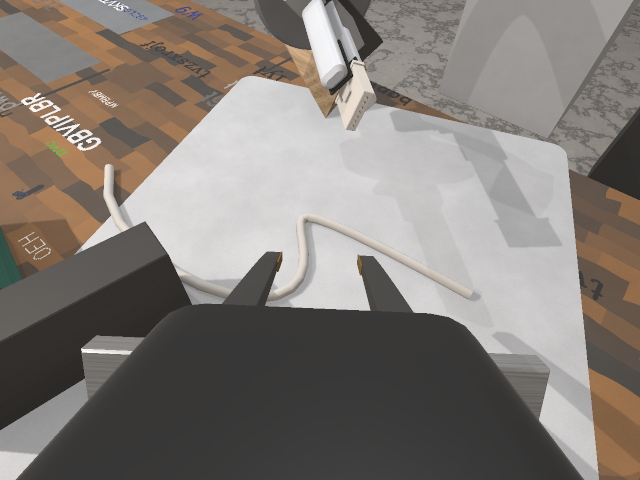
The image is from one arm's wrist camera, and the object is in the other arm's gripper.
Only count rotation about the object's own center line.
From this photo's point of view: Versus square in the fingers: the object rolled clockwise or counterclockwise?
counterclockwise
